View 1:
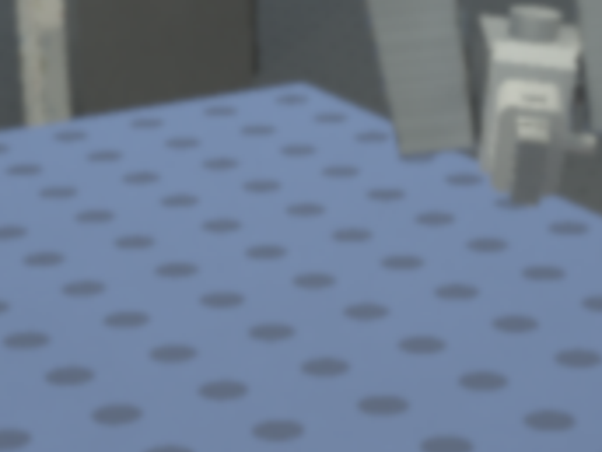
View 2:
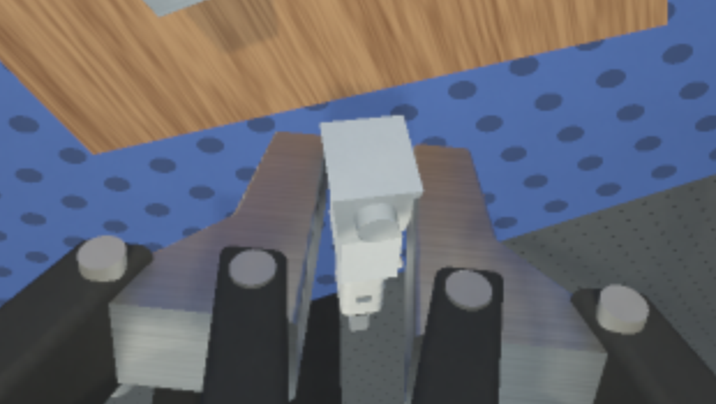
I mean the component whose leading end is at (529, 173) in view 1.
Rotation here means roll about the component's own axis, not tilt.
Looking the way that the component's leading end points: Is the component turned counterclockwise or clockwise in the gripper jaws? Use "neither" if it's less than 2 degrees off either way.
Counterclockwise
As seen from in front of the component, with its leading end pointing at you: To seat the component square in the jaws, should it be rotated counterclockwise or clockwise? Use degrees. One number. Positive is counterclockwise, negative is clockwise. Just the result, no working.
14
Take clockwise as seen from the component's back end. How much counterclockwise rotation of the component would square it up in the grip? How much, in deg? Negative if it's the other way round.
-14
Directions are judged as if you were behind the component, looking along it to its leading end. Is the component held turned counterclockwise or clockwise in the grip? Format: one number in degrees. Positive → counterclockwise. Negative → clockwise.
14
